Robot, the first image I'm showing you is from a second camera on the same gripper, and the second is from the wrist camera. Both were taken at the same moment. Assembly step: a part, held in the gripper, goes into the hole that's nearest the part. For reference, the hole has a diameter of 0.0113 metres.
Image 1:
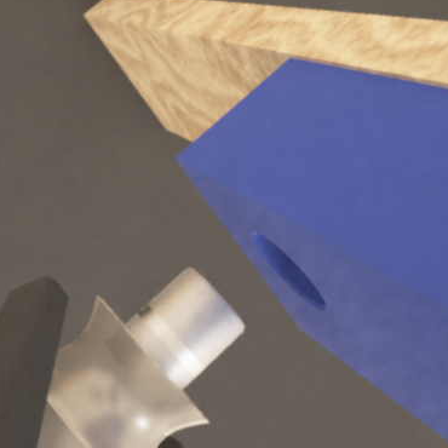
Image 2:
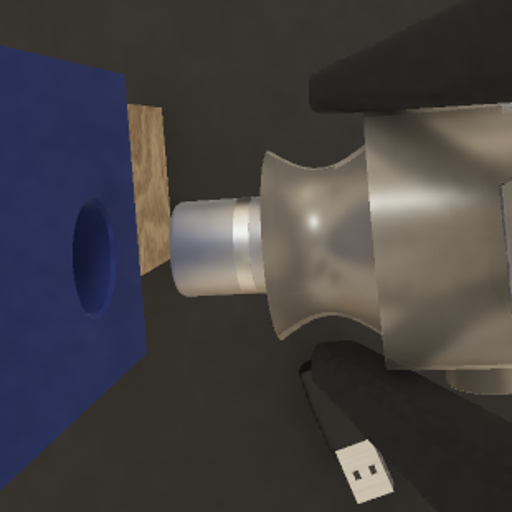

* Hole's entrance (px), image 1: (288, 271)
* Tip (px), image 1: (216, 297)
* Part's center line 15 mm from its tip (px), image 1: (121, 387)
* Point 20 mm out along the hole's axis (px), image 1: (157, 395)
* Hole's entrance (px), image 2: (95, 257)
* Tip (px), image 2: (181, 249)
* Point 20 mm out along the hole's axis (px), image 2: (291, 246)
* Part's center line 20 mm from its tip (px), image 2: (372, 237)
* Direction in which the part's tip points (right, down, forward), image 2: [-0.97, 0.09, 0.20]
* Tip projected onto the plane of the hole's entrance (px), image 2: (113, 252)
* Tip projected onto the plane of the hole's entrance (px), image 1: (263, 254)

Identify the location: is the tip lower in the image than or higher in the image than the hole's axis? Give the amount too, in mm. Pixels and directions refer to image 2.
0.4 mm higher

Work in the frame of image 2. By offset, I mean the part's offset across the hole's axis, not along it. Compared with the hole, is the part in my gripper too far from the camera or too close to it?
It's too far from the camera.

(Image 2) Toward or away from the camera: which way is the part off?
Away from the camera

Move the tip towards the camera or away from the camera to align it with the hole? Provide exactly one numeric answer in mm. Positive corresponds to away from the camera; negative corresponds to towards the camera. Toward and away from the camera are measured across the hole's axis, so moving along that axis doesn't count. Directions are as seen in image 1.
-4.1

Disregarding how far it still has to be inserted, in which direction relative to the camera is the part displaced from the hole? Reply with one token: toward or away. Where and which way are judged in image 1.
away

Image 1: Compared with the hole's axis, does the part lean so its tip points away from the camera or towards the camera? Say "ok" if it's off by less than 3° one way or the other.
ok
